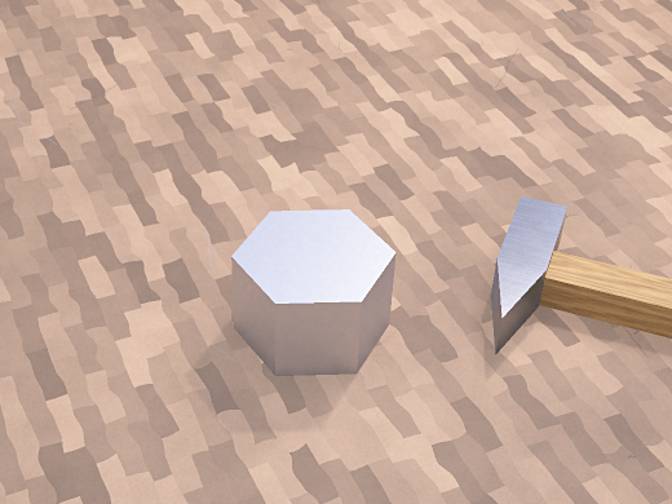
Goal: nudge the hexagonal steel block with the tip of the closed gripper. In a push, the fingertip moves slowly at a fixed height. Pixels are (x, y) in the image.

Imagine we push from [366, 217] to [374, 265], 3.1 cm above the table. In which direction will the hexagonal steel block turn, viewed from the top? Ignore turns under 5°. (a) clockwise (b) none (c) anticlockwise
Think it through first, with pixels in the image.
In the image, it goes mostly down.
The center of mass is at [313, 291]. Projected to the push's height, it's at [313, 276].
The push's line passes right of the center of mass.
Pushing down, right of the center of mass, turns it clockwise.
Answer: a
